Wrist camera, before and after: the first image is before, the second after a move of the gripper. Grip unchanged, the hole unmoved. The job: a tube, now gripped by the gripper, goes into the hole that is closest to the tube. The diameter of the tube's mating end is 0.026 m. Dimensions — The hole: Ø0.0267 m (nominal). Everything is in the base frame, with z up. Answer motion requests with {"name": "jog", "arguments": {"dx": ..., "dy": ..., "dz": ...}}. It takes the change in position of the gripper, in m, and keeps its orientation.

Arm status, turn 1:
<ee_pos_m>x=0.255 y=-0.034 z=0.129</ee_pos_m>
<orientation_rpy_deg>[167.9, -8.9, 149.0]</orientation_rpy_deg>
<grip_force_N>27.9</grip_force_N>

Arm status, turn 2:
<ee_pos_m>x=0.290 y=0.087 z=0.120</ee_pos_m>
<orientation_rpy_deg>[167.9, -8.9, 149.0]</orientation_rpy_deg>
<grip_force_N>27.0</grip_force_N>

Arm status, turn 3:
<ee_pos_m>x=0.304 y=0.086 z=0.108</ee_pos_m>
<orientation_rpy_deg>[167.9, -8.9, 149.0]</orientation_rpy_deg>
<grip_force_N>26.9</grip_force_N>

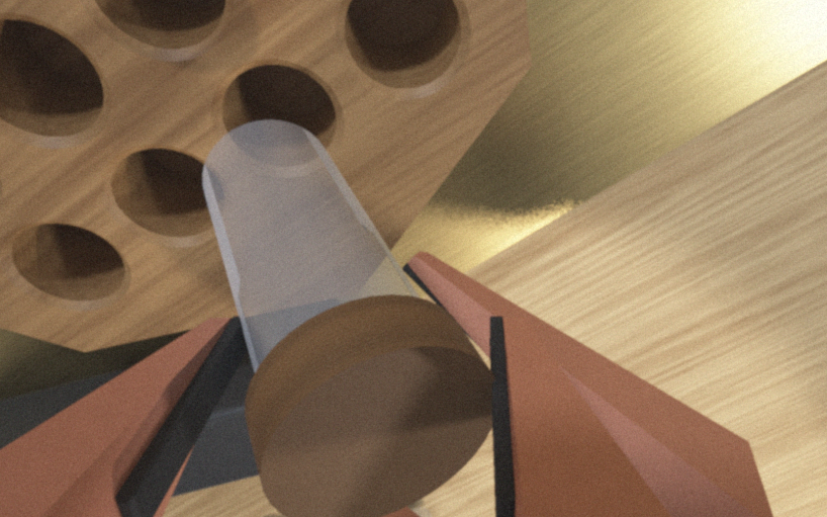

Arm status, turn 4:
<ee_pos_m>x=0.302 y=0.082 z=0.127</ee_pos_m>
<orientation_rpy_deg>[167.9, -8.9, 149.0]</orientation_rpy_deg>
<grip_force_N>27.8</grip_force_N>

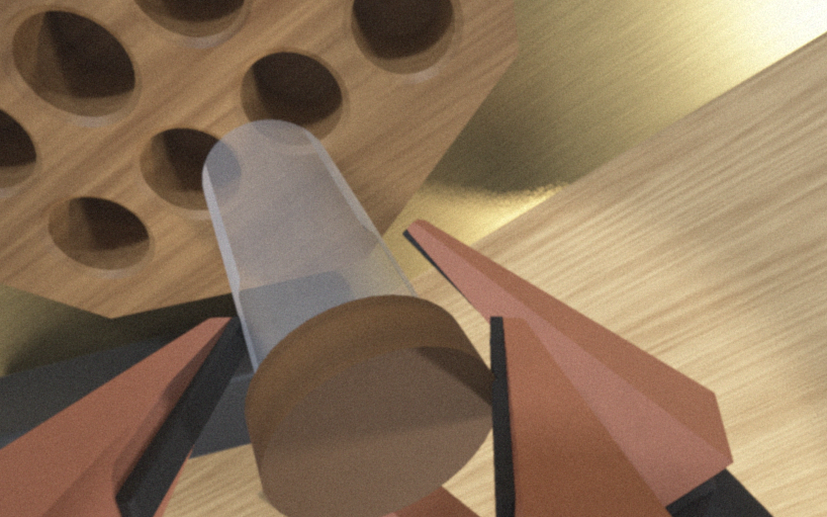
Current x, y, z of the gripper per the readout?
x=0.302 y=0.082 z=0.127
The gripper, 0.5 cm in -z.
{"name": "jog", "arguments": {"dx": 0.000, "dy": 0.000, "dz": -0.005}}
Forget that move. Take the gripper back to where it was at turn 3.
{"name": "jog", "arguments": {"dx": 0.002, "dy": 0.004, "dz": -0.019}}
